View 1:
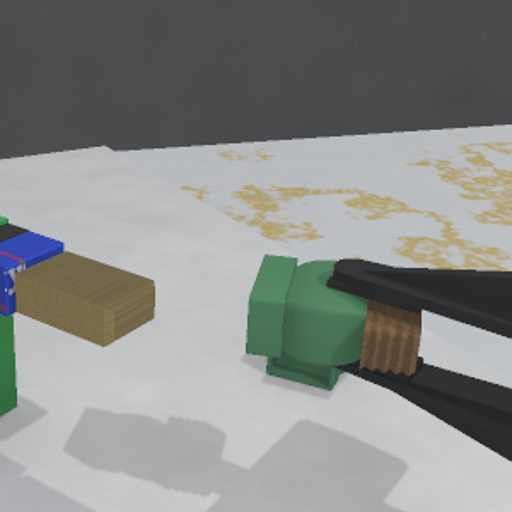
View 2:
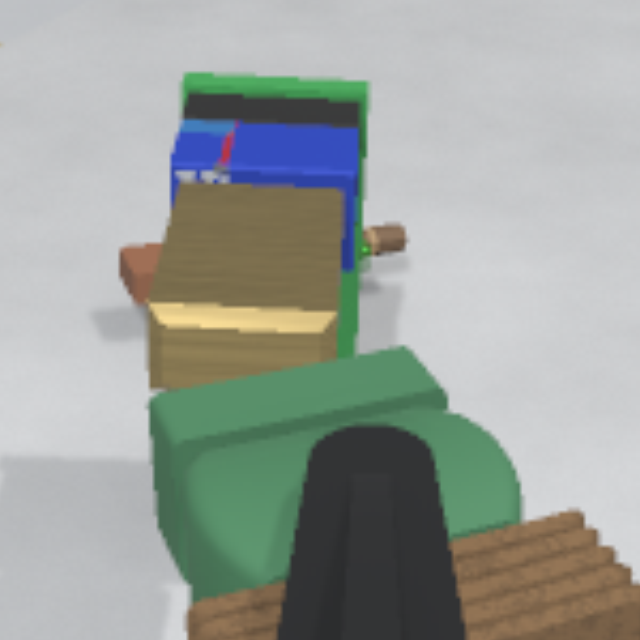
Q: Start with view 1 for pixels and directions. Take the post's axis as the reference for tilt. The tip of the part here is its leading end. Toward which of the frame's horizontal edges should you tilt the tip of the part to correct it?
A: Toward the top edge
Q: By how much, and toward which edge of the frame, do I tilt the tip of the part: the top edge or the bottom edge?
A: 12° toward the top edge
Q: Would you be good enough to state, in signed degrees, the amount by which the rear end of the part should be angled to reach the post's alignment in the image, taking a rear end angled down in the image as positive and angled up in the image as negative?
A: +12°
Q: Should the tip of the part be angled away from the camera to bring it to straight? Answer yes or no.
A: yes
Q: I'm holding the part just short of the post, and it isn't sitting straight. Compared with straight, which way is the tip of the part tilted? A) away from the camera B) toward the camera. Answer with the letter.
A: B
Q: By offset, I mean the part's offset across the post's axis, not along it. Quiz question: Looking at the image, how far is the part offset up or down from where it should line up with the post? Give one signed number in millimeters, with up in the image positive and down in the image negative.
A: +14 mm
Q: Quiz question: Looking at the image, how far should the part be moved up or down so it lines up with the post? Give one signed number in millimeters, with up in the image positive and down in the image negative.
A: -14 mm
